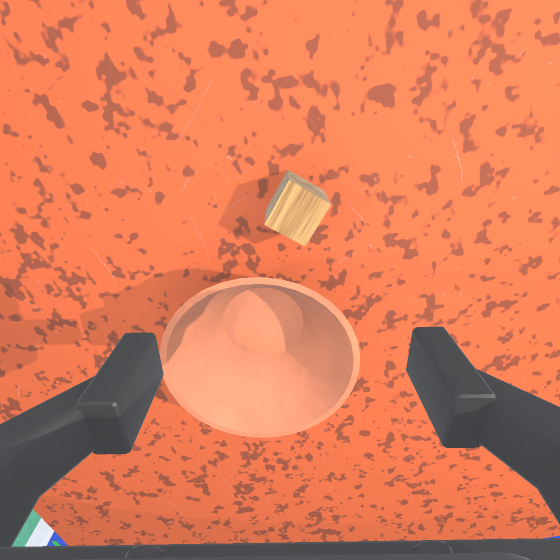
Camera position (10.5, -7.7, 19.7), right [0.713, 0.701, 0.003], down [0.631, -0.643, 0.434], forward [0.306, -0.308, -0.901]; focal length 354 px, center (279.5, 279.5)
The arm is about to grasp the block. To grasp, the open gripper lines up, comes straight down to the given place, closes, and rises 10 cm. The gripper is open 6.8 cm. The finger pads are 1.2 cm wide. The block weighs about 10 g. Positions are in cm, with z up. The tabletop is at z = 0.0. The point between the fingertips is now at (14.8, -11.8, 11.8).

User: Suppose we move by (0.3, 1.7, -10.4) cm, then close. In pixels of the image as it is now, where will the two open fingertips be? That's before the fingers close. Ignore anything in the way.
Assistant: (243, 216) and (372, 213)

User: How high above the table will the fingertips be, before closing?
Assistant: 1.4 cm

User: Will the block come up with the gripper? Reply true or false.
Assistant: true

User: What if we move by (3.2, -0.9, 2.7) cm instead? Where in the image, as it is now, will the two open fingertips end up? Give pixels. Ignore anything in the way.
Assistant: (211, 518) and (493, 514)
